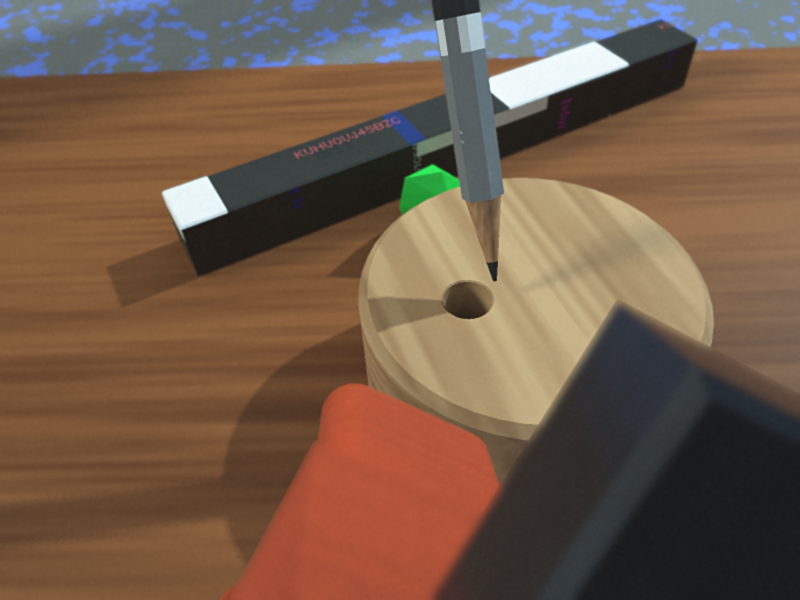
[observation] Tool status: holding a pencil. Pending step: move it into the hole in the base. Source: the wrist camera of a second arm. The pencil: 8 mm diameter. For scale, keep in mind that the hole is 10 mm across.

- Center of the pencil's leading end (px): (494, 280)
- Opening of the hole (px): (467, 299)
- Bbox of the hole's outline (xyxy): [442, 280, 492, 318]
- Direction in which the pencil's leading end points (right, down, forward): [0.18, 0.92, 0.36]
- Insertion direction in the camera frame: [0.04, 0.66, 0.75]
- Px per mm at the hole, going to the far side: 3.7
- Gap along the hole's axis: 4 mm
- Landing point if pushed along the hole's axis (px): (493, 294)
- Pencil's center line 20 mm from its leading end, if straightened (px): (502, 202)
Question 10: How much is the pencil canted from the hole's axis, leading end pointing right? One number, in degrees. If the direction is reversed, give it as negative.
12
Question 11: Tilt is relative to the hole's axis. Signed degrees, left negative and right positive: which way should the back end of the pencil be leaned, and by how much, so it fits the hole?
+12°
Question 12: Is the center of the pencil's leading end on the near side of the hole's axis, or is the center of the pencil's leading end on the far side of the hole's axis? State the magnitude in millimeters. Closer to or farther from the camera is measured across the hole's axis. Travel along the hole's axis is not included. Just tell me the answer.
2 mm to the far side
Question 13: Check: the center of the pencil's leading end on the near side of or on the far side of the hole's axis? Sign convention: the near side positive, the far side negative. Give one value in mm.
-2
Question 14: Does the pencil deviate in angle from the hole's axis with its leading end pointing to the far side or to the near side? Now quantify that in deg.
26° to the near side
